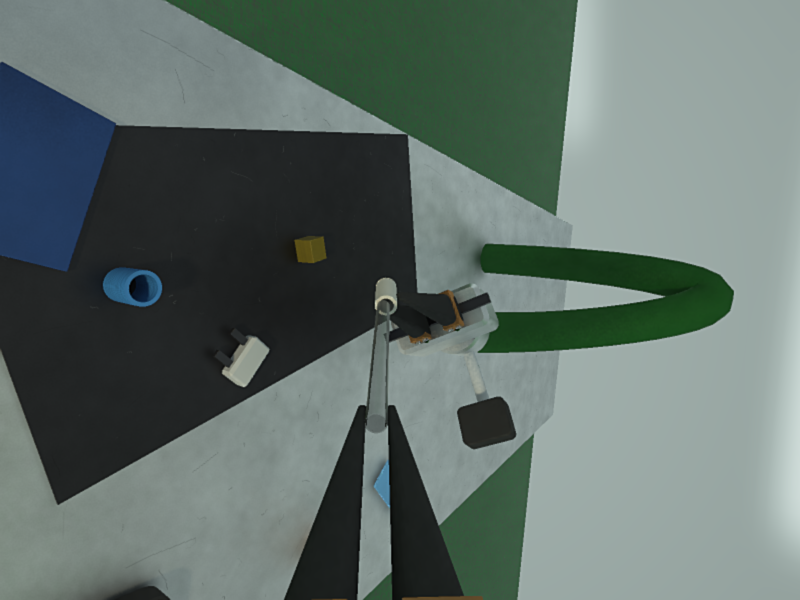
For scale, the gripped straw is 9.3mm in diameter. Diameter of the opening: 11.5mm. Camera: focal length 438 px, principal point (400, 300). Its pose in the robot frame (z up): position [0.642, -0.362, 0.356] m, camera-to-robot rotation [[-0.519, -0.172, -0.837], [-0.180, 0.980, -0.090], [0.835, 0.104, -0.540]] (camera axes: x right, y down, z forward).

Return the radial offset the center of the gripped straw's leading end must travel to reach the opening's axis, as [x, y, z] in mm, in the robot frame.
[-1.2, -0.1, 1.6]
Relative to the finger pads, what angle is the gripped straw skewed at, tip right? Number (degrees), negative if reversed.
2
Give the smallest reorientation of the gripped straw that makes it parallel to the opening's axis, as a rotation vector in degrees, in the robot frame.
[-4, -2, 6]
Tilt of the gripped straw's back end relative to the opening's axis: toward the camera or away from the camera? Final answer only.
toward
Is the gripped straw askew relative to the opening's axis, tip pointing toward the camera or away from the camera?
away
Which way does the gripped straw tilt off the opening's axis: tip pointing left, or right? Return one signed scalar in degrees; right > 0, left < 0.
1
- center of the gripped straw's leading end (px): (383, 306)
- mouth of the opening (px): (386, 305)
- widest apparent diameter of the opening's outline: 16 px
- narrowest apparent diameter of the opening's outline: 14 px
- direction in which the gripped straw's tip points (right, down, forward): [-0.02, -0.31, 0.95]
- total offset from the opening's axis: 2 mm
